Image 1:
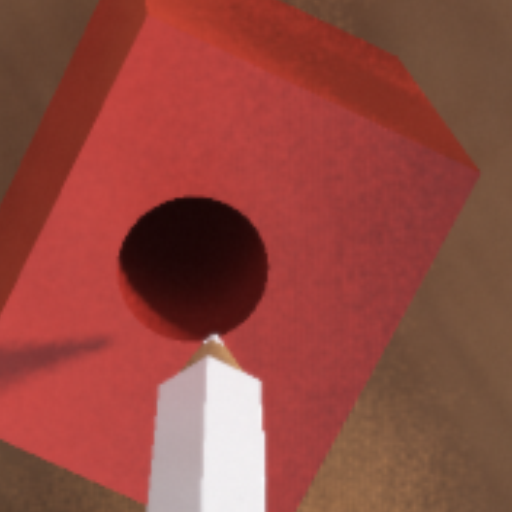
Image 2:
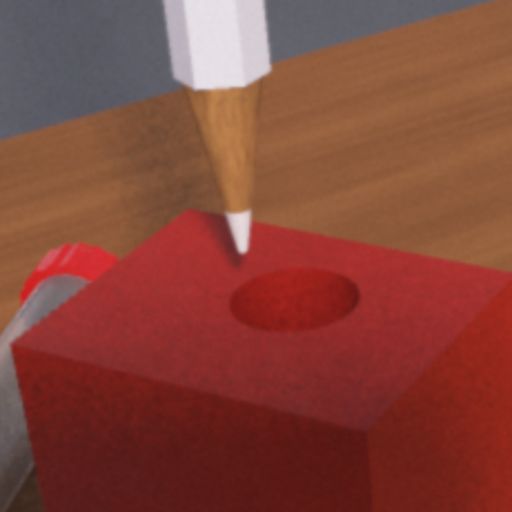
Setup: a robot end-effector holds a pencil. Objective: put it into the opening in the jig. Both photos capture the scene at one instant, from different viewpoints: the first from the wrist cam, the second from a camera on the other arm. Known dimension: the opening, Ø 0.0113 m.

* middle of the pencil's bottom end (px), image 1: [213, 339]
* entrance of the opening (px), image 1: [192, 269]
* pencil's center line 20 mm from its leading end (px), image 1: [210, 435]
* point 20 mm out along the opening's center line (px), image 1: [206, 351]
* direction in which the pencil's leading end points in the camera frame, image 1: [0.10, -0.30, 0.95]
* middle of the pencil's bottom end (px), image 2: [242, 250]
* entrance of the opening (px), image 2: [294, 299]
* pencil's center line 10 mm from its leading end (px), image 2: [229, 136]
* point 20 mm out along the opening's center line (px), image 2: [272, 78]
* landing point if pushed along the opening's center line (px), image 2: [249, 307]
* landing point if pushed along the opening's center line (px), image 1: [209, 317]
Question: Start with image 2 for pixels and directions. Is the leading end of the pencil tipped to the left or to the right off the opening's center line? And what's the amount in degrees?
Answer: 0°
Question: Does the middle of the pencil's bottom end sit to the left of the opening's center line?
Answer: yes
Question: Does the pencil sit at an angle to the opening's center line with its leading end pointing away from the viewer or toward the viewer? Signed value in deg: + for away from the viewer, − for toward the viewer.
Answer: -4
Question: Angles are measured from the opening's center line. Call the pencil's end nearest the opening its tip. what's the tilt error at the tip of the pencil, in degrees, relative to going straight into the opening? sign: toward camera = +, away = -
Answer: +4°
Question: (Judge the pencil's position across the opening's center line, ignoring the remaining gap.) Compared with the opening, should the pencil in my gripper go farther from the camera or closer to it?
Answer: It should go farther from the camera.
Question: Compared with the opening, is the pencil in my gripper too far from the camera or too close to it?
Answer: It's too close to the camera.
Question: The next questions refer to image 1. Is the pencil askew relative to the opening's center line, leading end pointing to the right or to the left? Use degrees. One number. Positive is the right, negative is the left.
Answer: 4
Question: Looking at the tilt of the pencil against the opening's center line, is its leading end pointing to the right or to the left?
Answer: right
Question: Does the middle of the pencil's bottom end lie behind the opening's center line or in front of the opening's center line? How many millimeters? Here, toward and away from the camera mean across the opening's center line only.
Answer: 4 mm behind
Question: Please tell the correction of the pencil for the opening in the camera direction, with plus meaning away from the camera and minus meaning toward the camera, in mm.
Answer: -4 mm
